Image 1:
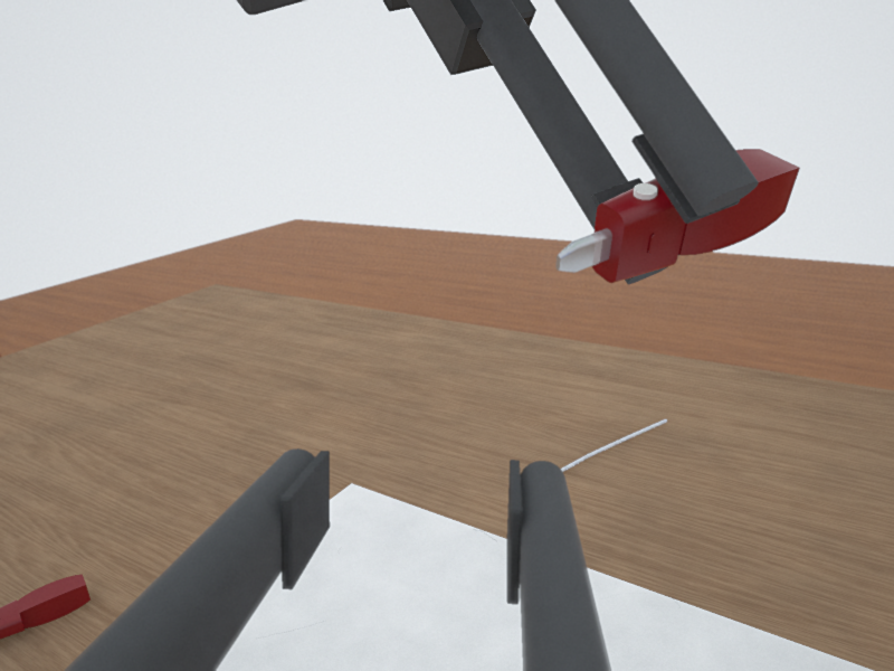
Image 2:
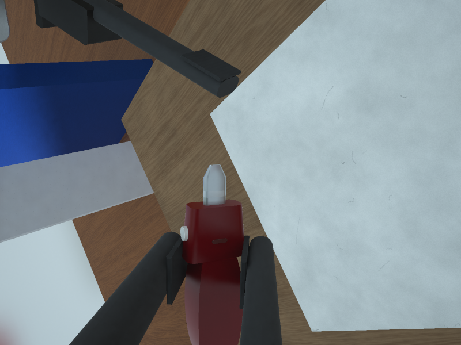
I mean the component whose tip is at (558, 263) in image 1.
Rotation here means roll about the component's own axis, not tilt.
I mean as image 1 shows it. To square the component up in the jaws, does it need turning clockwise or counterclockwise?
clockwise
